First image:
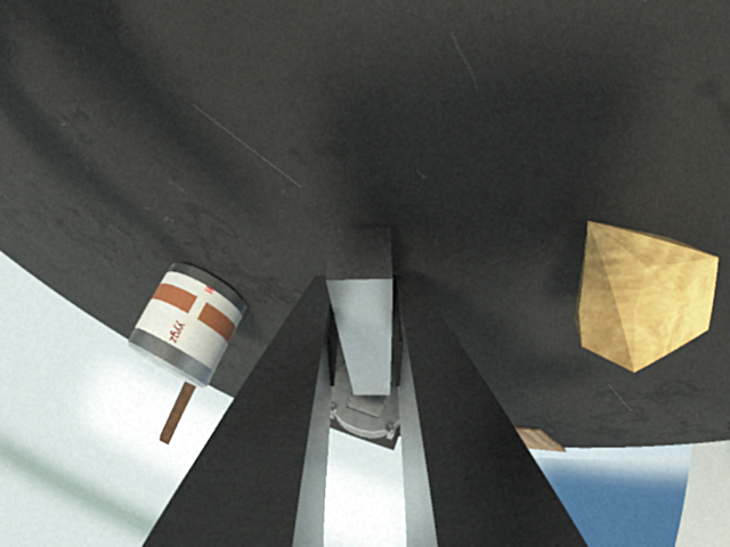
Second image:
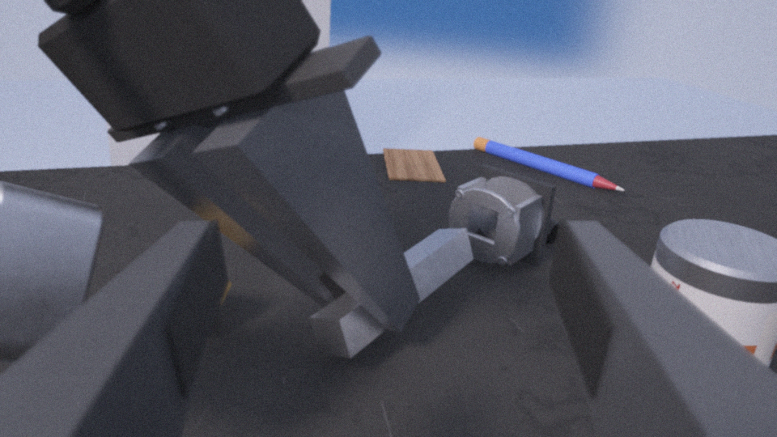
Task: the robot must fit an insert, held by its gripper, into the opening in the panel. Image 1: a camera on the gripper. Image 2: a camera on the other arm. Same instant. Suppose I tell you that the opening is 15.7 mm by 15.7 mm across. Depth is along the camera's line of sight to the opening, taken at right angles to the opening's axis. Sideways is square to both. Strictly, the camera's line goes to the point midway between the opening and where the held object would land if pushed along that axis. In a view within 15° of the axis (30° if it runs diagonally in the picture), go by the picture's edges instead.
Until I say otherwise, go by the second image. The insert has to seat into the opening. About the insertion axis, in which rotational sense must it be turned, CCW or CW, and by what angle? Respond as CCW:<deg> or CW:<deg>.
CW:20
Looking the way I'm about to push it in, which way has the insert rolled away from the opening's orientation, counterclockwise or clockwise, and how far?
Counterclockwise, 20°.
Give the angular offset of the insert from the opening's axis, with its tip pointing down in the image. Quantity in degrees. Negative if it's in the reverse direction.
-5
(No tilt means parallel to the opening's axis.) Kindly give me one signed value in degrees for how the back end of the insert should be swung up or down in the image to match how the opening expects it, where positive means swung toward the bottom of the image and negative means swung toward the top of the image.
-5°
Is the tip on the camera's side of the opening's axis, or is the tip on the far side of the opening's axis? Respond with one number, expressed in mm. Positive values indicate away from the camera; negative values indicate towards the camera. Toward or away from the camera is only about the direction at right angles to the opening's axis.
3
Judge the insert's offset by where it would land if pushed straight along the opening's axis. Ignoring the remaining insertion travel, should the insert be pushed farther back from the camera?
No.
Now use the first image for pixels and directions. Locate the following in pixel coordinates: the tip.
[372, 378]
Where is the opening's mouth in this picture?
[368, 396]
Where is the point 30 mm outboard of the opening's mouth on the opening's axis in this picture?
[368, 381]
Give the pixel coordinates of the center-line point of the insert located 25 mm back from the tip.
[369, 356]
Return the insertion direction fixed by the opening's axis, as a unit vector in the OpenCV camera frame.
[0.01, 0.49, 0.87]
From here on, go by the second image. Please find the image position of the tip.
[456, 243]
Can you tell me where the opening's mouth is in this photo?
[481, 223]
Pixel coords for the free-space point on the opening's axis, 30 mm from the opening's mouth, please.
[446, 241]
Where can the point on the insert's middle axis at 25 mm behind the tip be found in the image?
[426, 265]
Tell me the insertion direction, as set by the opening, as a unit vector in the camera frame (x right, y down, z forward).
[0.63, -0.27, 0.72]
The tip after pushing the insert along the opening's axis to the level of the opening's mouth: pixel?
[480, 230]
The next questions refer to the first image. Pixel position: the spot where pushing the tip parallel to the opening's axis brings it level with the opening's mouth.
[371, 389]
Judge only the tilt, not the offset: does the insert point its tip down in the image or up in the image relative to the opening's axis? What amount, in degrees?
5° down
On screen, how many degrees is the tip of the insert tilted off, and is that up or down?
5°, down
